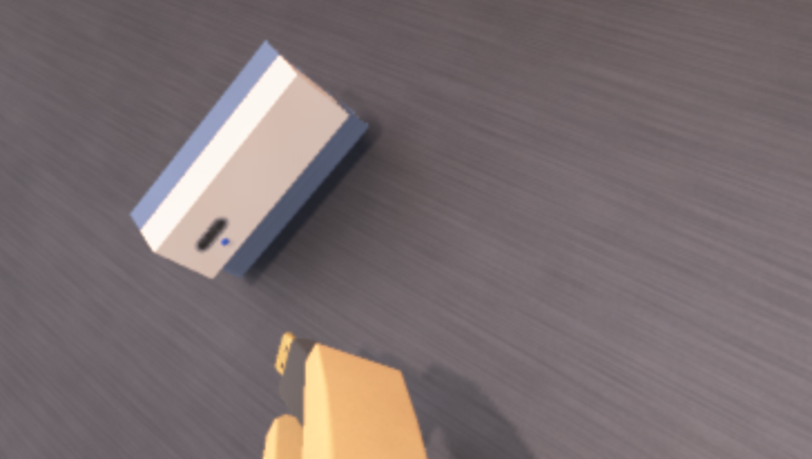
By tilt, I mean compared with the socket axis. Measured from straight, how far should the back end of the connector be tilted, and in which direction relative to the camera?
21°, away from the camera
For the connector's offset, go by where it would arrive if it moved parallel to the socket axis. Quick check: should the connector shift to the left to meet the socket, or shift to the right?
It should shift to the right.
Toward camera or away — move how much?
2.9 mm away from the camera.
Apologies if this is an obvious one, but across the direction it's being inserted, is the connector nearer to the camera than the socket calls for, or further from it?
nearer
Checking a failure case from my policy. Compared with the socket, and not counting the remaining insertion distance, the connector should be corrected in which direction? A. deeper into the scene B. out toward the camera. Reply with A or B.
A
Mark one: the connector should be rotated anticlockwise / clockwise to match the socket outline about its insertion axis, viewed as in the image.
clockwise
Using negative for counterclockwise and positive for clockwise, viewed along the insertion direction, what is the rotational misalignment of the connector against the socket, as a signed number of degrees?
-23°
